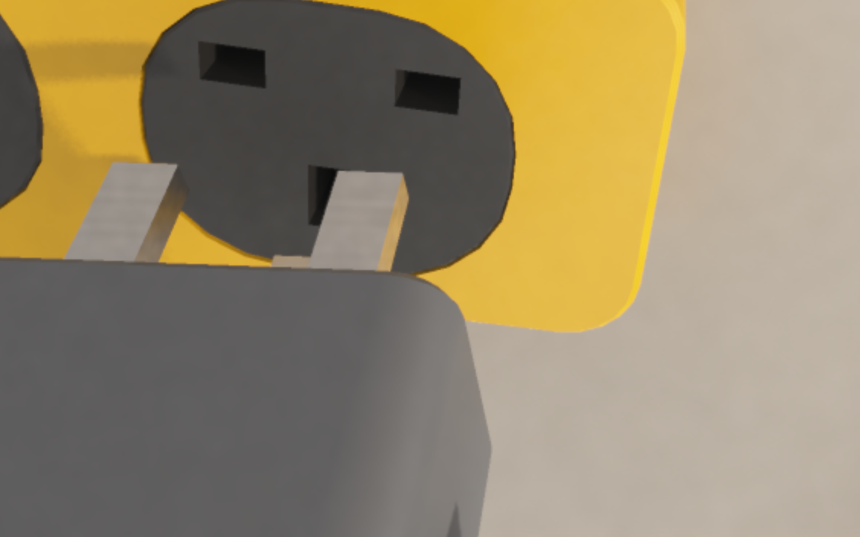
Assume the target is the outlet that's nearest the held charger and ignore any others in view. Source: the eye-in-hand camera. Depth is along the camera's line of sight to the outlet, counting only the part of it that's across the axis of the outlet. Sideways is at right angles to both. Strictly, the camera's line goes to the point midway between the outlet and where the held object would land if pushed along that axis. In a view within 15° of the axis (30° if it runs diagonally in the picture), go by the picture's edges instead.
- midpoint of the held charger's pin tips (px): (286, 233)
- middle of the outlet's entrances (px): (330, 147)
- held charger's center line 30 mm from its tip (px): (189, 514)
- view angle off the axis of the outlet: 37 degrees
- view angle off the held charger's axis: 57 degrees
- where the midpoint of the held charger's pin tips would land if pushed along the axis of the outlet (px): (329, 149)
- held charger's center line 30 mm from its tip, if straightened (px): (172, 457)
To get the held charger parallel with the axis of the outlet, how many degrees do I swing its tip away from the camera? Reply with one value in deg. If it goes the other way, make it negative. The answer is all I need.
15
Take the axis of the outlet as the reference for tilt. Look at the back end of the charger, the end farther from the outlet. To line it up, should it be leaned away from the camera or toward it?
Toward it
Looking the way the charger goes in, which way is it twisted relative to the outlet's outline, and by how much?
Counterclockwise, 8°
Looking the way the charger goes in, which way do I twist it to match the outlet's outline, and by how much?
Clockwise, 8°
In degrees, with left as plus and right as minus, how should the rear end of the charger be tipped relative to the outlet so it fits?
+7°
